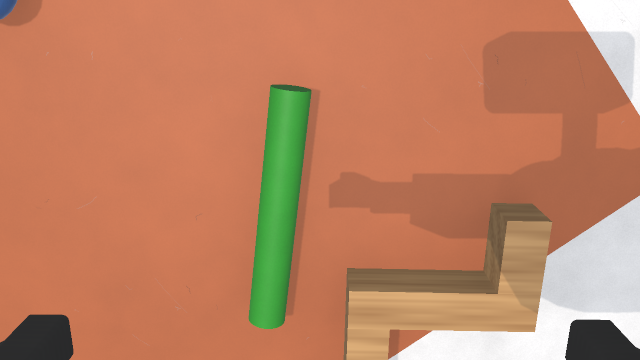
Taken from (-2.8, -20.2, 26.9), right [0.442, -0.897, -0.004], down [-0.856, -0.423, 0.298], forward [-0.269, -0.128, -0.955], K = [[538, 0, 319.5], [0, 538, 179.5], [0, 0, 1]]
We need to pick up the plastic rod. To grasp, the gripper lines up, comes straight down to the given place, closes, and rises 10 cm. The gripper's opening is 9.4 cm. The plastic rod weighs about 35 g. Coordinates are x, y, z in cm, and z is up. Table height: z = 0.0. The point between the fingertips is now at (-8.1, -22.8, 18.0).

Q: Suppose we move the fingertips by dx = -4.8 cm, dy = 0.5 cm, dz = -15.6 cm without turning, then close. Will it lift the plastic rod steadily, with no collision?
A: No

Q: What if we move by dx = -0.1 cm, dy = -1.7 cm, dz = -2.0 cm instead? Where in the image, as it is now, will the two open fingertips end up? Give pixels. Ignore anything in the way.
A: (180, 317) and (588, 320)

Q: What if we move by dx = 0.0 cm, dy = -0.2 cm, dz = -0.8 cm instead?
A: (99, 316) and (558, 320)
